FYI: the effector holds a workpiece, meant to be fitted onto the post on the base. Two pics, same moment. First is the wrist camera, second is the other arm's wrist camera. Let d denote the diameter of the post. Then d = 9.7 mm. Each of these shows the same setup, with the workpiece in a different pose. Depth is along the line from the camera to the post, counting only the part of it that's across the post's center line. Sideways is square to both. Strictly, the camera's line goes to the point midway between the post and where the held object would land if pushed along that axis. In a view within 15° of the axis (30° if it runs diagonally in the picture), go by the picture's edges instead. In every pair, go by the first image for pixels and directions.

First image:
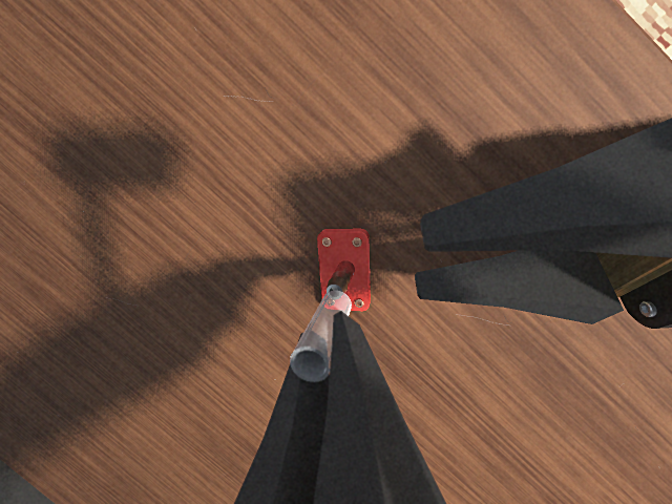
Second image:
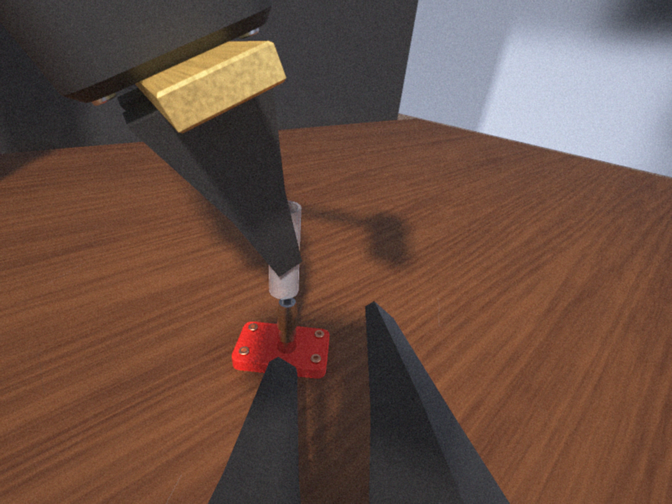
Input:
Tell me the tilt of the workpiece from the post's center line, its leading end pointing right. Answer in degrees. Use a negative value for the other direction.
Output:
0.0

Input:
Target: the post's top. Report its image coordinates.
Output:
[334, 292]

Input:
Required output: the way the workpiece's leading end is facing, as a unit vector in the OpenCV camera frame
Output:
[0.21, -0.30, 0.93]

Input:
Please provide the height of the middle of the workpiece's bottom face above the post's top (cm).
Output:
0.88 cm

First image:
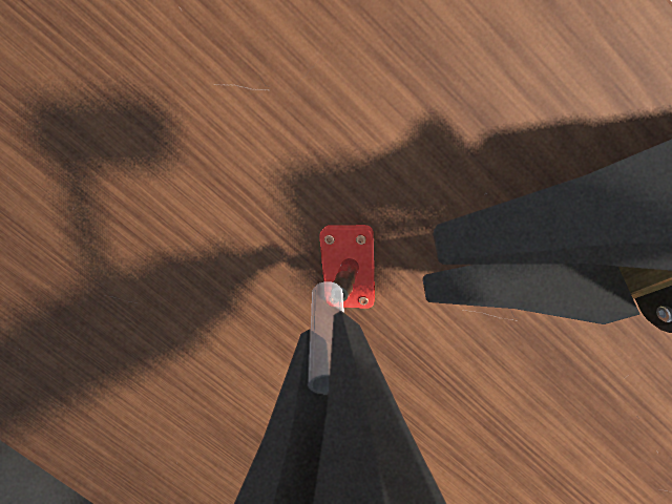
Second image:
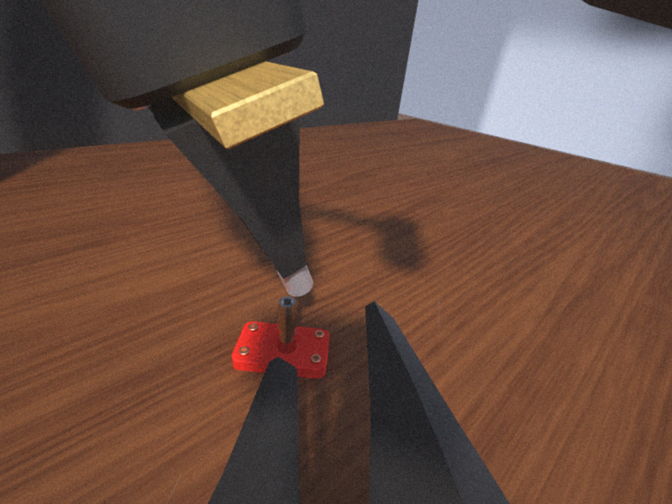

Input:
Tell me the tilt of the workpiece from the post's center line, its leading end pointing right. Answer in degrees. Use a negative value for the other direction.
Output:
-17.6

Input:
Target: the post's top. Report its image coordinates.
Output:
[339, 294]

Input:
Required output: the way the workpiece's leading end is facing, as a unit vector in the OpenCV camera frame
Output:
[-0.03, -0.62, 0.78]

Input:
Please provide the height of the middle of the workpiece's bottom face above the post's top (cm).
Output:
0.70 cm

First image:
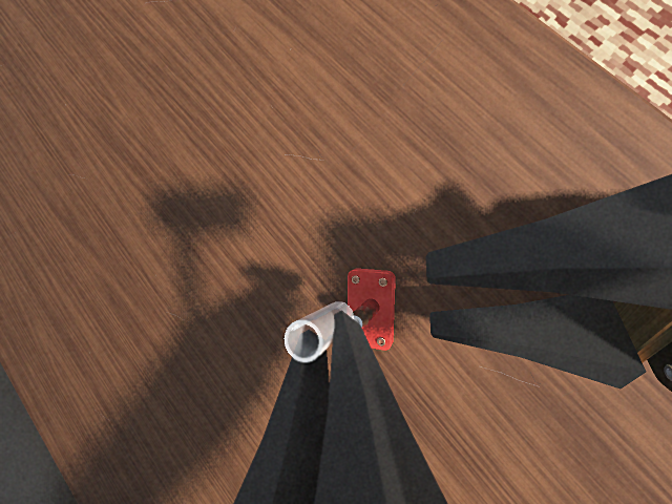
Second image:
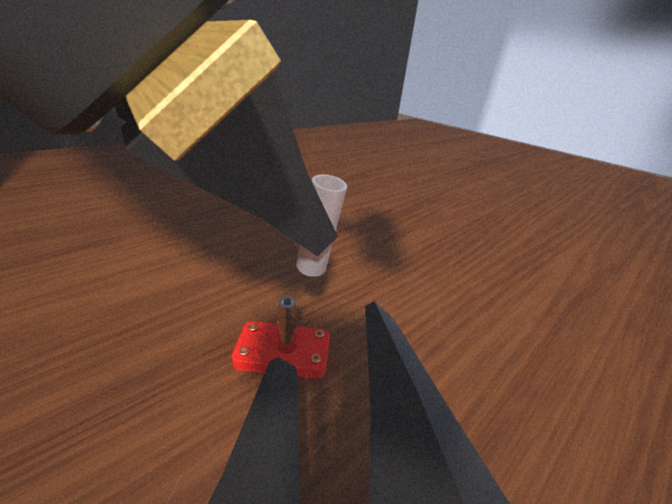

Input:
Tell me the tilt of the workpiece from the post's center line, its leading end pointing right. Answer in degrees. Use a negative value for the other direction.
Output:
-5.6

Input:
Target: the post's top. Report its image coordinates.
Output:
[355, 323]

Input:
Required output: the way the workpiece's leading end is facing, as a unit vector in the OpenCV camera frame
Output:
[0.29, 0.02, 0.96]

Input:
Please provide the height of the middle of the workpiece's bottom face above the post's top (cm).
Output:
2.05 cm

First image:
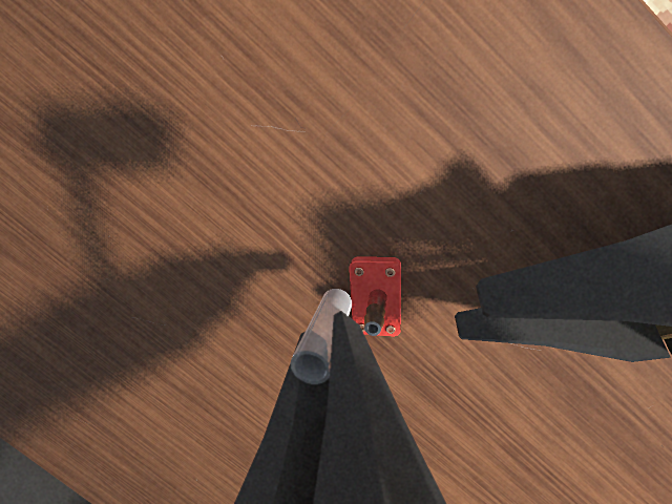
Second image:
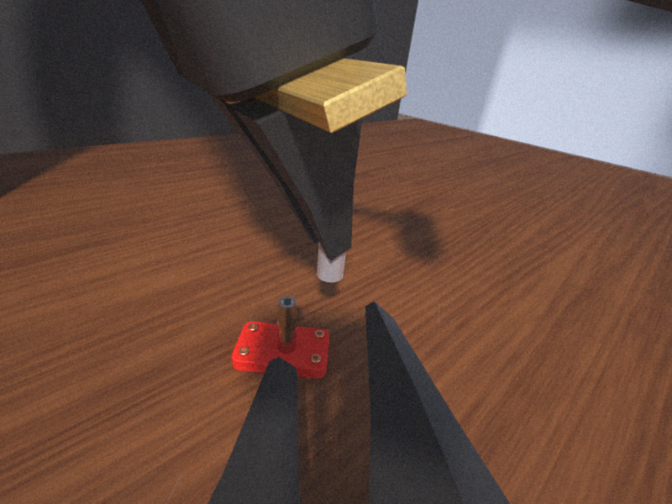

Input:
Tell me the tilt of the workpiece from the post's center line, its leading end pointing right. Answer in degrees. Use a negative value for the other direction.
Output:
0.0

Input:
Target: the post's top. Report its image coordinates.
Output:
[372, 328]

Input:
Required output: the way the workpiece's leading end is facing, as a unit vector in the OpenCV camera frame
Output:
[0.21, -0.36, 0.91]

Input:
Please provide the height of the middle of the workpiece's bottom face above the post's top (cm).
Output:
0.77 cm

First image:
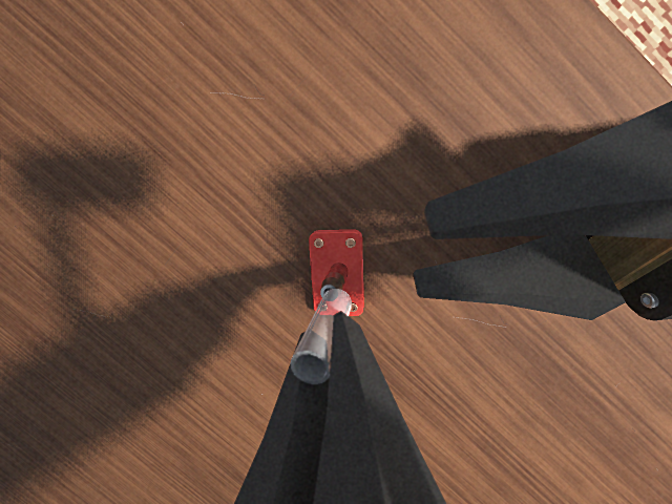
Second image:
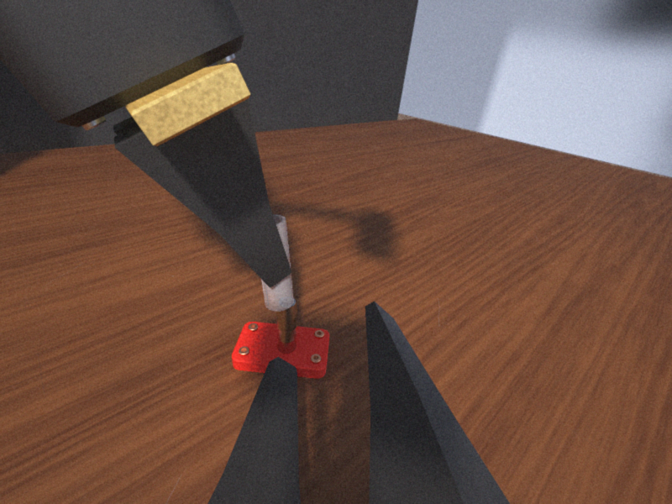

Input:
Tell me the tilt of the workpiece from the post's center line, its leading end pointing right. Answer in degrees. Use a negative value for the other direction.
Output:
1.0

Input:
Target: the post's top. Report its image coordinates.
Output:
[329, 293]

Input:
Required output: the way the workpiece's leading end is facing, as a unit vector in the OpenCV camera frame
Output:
[0.21, -0.36, 0.91]

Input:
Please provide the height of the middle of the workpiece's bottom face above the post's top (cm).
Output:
0.20 cm
